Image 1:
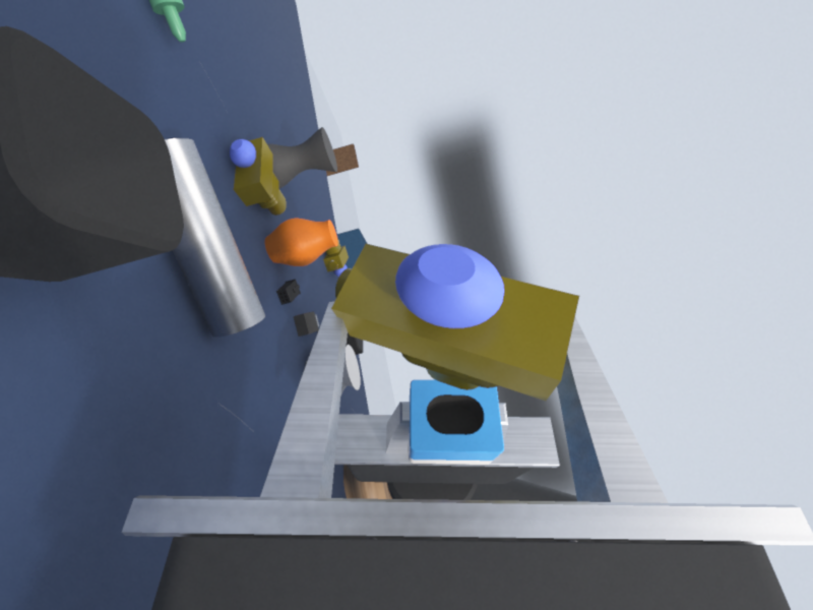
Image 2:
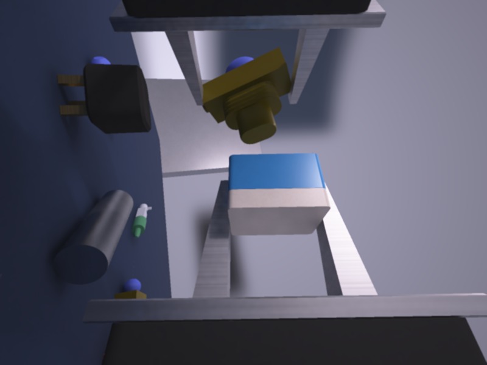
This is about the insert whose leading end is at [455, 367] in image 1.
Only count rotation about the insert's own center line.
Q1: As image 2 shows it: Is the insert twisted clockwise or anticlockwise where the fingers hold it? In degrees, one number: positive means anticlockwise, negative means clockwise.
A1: 21.2
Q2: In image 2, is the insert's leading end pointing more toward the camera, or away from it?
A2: Toward
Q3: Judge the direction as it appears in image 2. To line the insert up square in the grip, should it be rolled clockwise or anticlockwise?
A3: Clockwise
